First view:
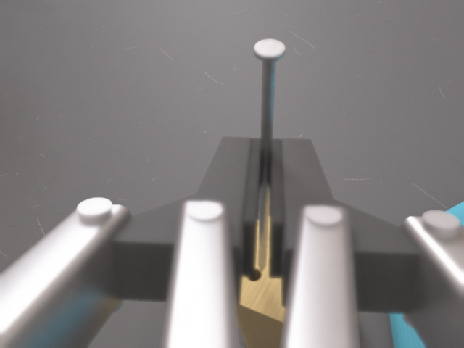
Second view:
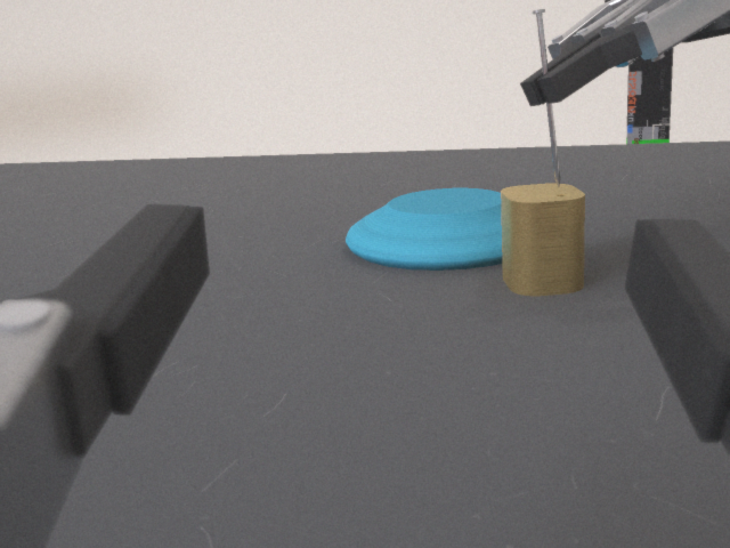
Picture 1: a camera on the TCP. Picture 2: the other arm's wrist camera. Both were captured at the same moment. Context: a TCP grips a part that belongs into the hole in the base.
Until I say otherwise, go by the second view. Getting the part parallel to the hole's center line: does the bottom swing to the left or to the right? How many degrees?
left, 6°
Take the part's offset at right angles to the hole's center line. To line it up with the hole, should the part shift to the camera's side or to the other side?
the camera's side
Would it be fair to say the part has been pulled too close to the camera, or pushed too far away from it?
pushed
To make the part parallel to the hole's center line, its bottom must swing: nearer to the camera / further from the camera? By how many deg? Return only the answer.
further, 5°
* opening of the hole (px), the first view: [254, 274]
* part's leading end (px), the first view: [262, 271]
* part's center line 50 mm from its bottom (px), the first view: [267, 121]
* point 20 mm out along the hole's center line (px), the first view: [242, 230]
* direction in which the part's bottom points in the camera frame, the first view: [0.02, 0.67, 0.74]
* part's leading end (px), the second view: [558, 187]
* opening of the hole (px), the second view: [561, 195]
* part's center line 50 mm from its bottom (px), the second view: [543, 52]
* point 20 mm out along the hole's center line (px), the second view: [561, 142]
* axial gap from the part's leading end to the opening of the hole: 3 mm
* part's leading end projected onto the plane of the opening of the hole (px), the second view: [558, 194]
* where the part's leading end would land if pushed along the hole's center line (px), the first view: [263, 276]
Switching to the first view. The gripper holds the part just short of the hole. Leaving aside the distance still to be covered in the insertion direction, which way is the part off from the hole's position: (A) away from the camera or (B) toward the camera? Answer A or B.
B
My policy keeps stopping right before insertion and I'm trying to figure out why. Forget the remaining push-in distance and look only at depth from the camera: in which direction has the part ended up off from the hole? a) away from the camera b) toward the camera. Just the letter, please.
b
